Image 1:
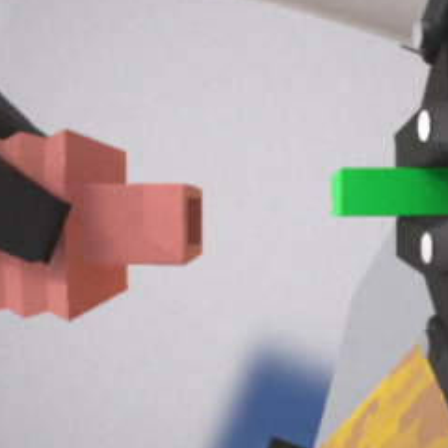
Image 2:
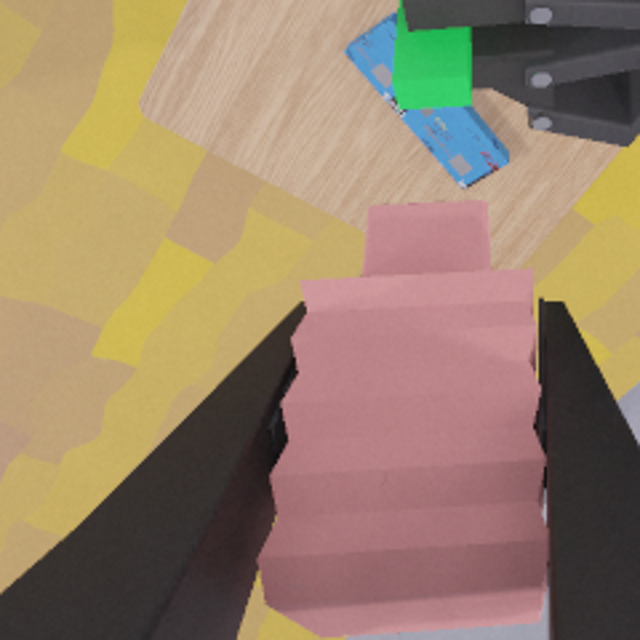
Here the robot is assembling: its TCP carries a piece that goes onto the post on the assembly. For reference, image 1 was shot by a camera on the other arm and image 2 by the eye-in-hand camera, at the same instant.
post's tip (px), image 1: (335, 194)
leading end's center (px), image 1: (194, 222)
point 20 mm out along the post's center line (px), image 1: (233, 194)
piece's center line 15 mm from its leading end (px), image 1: (122, 222)
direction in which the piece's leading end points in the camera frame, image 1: [1.00, -0.01, -0.03]
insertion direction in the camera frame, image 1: [1.00, -0.01, -0.03]
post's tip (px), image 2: (432, 93)
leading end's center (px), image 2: (431, 224)
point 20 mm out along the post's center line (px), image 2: (430, 172)
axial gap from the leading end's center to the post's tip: 27.8 mm
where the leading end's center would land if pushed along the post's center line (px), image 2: (435, 111)
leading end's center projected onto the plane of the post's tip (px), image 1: (336, 221)

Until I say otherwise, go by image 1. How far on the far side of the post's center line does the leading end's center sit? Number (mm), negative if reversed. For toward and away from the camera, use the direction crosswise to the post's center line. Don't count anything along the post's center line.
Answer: 0.0
